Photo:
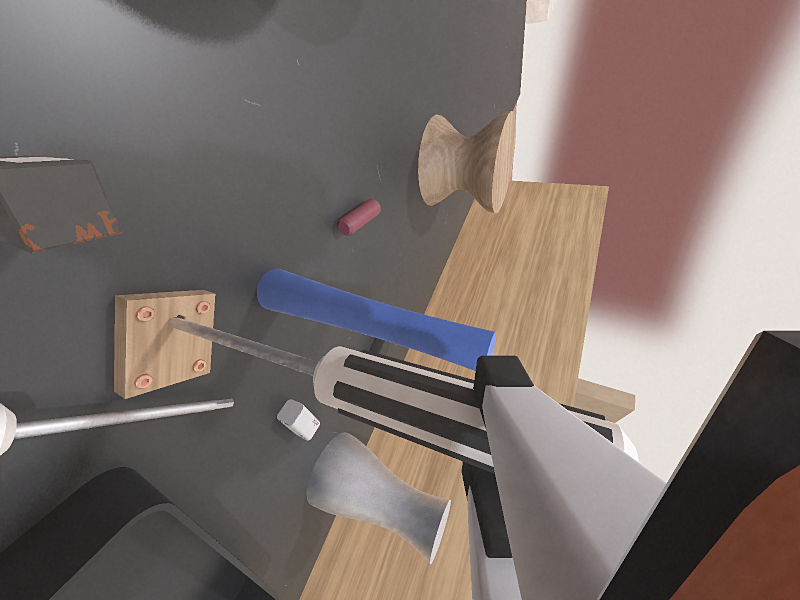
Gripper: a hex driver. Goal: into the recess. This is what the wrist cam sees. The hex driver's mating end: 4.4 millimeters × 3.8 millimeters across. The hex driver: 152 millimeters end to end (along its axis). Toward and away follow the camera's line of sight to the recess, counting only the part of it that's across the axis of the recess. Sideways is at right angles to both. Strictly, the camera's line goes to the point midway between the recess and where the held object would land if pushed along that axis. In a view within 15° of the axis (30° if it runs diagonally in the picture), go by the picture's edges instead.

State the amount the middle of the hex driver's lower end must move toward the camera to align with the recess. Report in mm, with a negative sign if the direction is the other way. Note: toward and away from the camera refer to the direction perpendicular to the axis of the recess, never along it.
-2

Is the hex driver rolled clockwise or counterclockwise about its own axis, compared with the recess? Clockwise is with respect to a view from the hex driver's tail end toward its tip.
Counterclockwise

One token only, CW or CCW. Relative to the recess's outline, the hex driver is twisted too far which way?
CCW

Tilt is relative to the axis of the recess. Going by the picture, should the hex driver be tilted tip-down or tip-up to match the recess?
tip-up

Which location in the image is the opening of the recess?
(179, 320)

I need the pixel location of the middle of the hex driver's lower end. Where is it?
(174, 322)

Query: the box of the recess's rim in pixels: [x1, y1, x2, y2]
[173, 315, 185, 326]

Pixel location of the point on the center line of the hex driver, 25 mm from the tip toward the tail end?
(214, 335)

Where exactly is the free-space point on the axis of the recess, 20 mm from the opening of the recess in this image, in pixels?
(209, 334)

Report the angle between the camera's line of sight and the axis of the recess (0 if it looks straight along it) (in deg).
33

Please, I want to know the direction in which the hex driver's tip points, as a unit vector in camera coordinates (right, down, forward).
[-0.90, -0.16, 0.41]

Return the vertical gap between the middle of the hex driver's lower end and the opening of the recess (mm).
1

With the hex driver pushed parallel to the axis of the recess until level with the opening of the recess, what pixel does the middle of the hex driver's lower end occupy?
(172, 321)
